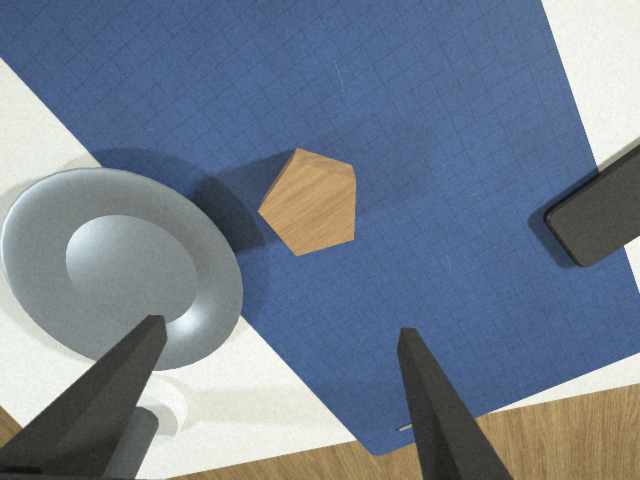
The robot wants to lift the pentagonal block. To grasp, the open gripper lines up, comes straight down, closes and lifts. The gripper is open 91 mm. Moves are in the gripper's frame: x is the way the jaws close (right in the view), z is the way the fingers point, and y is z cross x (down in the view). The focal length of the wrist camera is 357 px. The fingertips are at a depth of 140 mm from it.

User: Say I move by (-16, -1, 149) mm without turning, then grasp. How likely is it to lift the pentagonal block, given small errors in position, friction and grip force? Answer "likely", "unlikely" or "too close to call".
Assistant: unlikely
